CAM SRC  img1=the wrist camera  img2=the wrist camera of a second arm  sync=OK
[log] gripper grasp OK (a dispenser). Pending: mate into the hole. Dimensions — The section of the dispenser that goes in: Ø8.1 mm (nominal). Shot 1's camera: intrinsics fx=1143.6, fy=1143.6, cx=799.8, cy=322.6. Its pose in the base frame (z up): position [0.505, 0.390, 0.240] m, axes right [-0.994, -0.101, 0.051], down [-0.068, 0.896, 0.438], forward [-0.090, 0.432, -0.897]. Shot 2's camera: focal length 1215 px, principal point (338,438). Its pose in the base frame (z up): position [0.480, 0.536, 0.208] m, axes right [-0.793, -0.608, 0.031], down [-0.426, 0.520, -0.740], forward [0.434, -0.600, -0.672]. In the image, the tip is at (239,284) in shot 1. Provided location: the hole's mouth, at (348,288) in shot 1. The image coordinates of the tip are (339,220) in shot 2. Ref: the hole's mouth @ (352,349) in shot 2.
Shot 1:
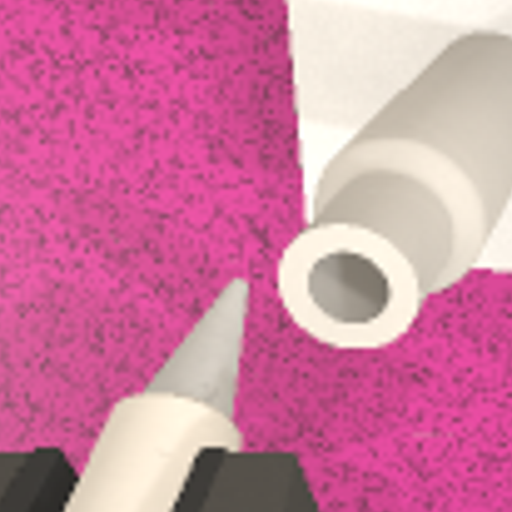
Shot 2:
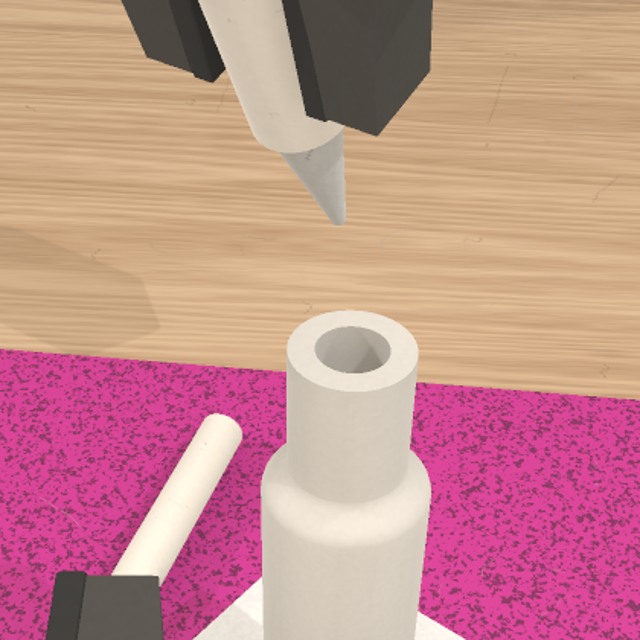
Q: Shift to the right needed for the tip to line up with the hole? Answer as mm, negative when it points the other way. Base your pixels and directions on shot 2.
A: 2
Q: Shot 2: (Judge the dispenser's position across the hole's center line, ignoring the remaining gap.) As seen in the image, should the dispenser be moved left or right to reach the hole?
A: Right
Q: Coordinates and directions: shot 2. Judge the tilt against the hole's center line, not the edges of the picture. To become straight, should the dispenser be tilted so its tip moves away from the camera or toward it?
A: It should be tilted so its tip moves toward the camera.
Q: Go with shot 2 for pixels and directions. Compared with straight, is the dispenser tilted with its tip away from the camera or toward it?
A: It's tilted with its tip away from the camera.
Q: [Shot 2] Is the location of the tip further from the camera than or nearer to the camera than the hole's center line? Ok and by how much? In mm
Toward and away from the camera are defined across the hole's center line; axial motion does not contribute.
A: further, 8 mm
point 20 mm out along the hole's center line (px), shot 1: (284,375)
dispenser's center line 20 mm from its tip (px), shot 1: (167,454)
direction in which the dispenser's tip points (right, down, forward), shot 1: [0.00, -0.76, 0.65]
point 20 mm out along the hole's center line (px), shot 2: (360,196)
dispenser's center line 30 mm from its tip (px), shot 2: (266,15)
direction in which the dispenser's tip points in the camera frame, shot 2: [0.22, 0.47, 0.85]
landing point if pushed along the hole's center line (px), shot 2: (335,306)
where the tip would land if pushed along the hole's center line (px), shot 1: (282,238)
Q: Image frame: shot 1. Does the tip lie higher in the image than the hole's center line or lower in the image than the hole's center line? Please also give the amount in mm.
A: higher, 6 mm
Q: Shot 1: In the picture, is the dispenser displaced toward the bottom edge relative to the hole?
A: No
